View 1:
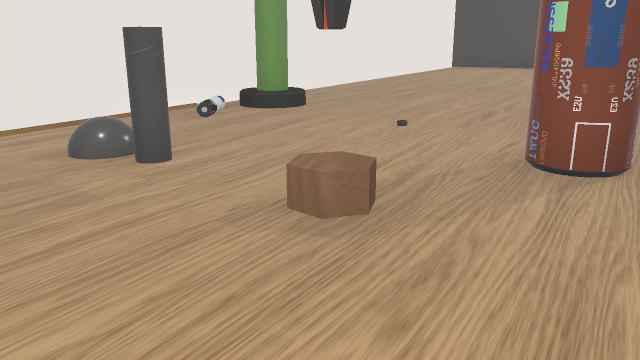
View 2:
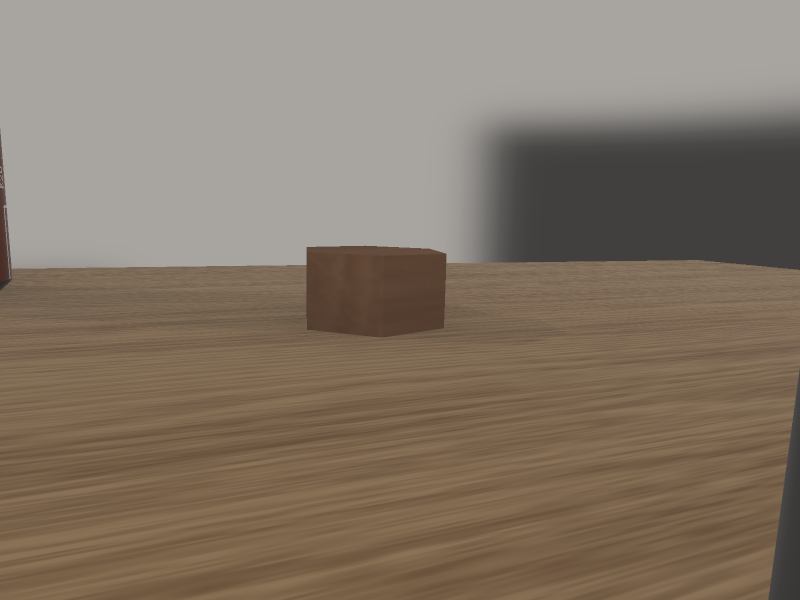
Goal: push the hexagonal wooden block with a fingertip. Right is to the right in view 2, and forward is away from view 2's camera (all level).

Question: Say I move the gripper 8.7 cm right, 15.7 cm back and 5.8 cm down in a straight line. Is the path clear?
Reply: No
